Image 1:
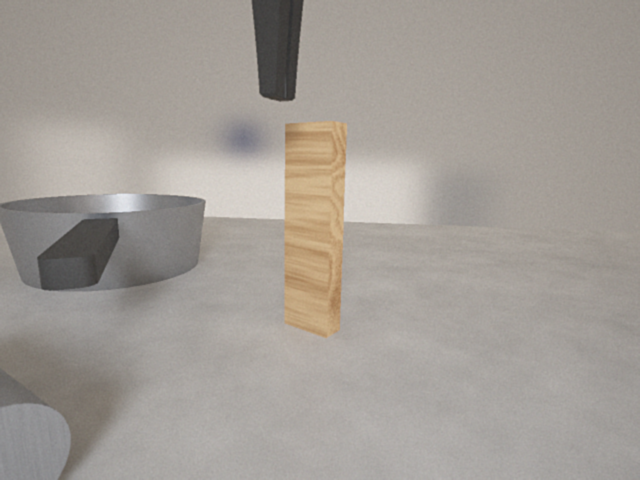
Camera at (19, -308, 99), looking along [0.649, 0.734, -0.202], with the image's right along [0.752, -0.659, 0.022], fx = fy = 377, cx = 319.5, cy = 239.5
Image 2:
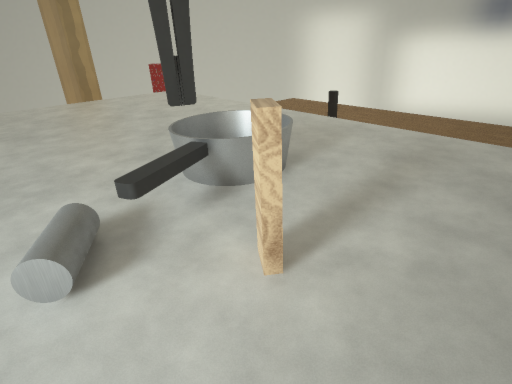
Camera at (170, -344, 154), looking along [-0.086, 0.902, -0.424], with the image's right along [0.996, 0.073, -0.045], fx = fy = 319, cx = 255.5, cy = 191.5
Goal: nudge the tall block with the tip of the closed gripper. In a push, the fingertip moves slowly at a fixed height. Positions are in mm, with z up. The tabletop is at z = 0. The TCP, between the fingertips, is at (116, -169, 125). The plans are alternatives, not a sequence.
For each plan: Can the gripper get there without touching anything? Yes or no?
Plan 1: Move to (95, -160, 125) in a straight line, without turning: Yes
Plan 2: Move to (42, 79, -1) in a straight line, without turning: No
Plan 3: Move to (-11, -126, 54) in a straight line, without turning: Yes
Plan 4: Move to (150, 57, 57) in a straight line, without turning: Yes
